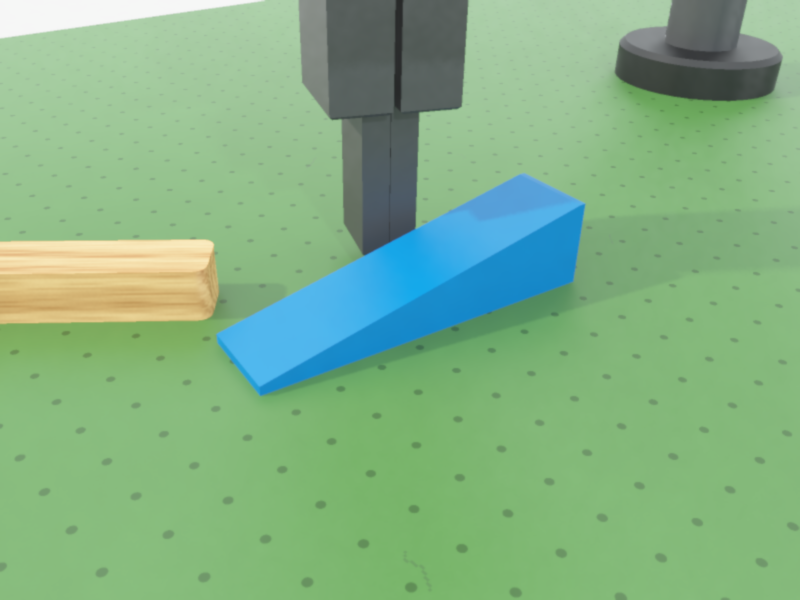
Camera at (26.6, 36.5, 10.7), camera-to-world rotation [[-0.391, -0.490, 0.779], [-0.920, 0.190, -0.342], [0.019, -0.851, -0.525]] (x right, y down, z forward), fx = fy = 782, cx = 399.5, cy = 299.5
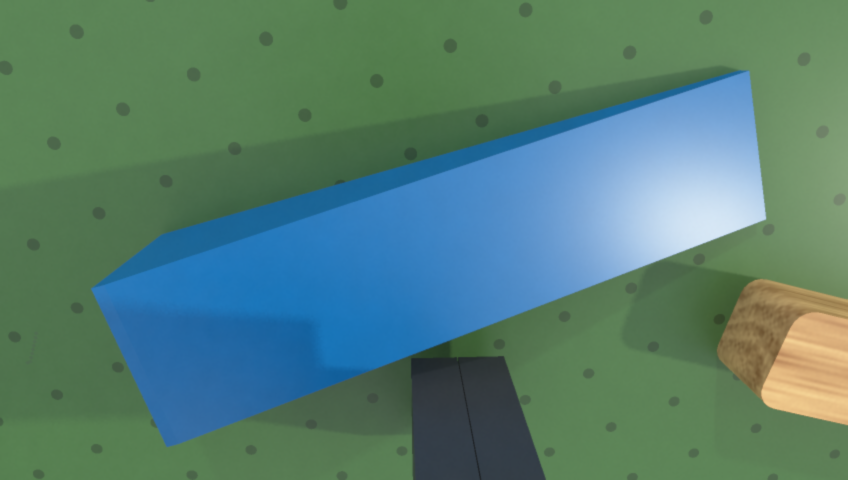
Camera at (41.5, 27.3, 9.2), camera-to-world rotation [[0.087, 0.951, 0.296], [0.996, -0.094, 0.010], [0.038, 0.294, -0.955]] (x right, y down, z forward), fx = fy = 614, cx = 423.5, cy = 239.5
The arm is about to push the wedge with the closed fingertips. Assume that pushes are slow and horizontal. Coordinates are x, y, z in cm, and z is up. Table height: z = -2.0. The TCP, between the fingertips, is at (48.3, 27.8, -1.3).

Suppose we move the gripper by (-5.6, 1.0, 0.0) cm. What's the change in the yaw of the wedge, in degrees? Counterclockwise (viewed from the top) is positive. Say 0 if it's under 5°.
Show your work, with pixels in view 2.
The push goes from (456, 409) to (490, 120).
In view 2, it goes mostly up.
The center of mass is at (388, 261). Projected to the push's height, it's at (388, 256).
The push's line passes right of the center of mass.
Pushing up, right of the center of mass, turns it counterclockwise.
Answer: 46
